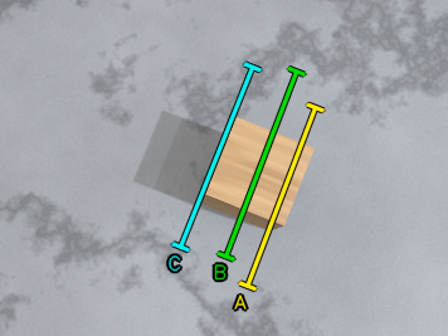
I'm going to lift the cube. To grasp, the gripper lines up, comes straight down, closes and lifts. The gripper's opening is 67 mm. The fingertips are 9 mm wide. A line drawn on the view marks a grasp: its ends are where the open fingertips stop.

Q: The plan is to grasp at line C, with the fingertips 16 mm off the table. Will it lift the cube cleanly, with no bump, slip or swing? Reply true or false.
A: true
